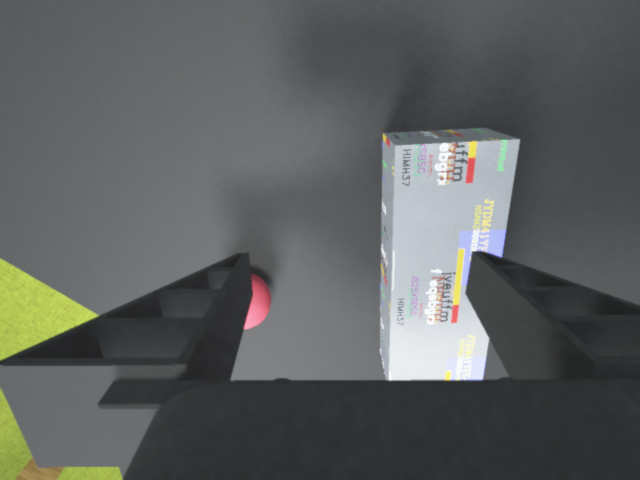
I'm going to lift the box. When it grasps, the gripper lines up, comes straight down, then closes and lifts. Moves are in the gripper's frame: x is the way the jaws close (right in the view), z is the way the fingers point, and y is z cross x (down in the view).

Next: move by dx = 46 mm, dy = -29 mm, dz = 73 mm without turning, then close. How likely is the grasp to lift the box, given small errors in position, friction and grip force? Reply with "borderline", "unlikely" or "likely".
likely

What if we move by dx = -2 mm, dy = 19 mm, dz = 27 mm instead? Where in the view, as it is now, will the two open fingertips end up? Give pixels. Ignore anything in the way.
(262, 283) and (433, 282)

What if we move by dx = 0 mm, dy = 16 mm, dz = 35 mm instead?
(269, 268) and (433, 267)

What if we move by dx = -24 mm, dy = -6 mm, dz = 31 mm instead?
(201, 221) and (377, 220)

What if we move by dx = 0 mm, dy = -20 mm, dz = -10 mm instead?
(237, 227) and (492, 224)

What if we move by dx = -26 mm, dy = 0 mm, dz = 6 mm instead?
(175, 266) and (381, 264)

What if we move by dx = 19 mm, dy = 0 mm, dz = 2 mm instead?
(312, 270) and (527, 268)

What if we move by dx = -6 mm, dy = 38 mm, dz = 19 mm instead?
(252, 334) and (421, 333)
